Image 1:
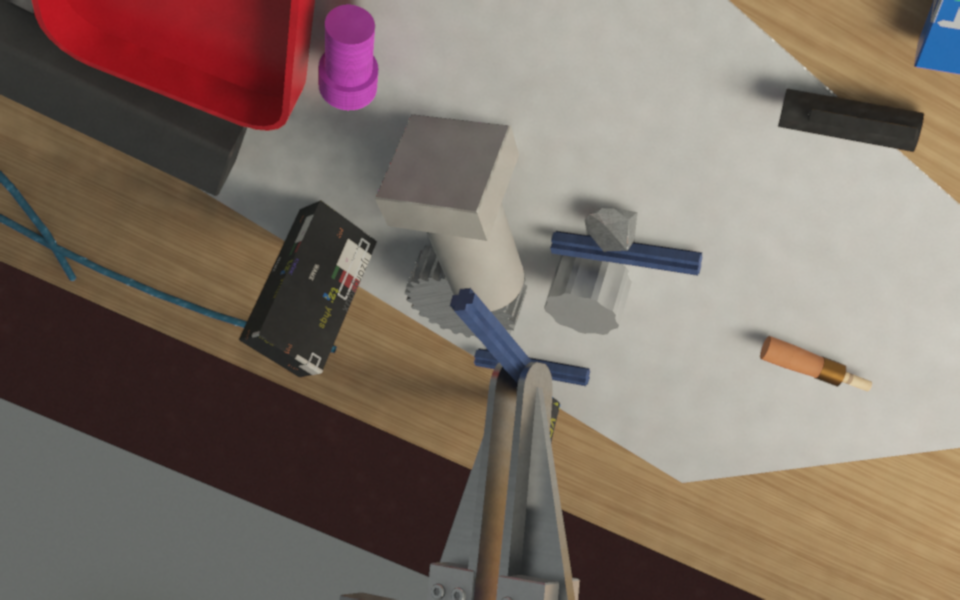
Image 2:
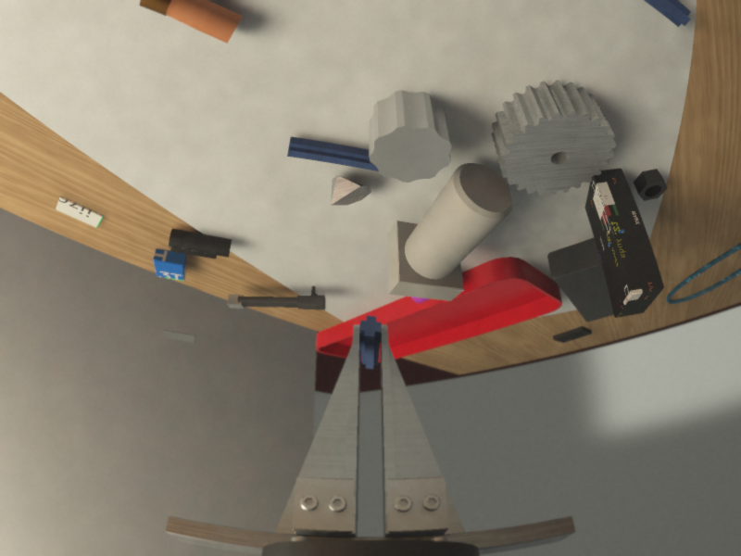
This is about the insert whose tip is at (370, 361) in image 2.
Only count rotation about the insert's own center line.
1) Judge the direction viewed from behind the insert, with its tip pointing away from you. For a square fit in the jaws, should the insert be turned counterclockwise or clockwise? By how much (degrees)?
counterclockwise, 6°
